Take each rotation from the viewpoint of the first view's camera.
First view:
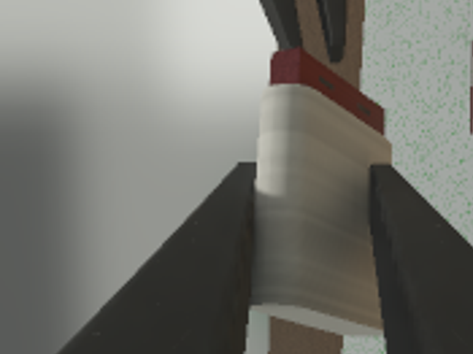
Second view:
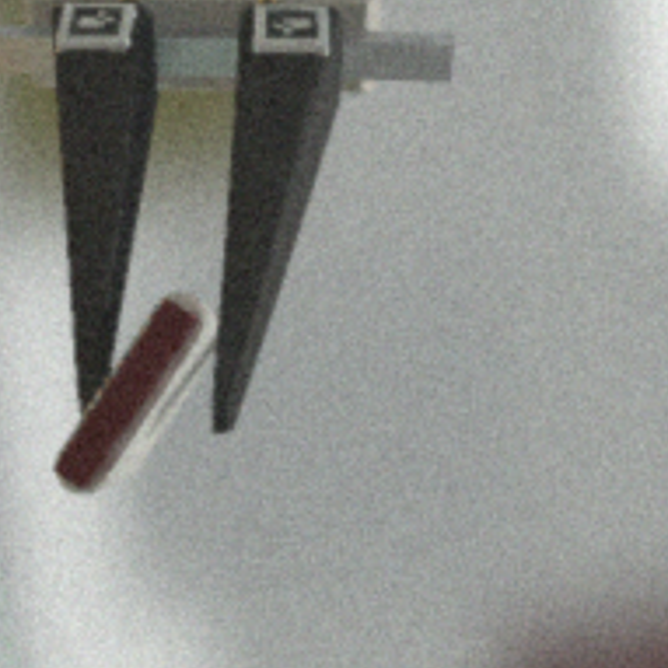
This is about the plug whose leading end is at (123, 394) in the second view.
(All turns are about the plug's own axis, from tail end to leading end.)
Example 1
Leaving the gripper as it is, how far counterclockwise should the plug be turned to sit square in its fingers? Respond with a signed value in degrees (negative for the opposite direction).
-31
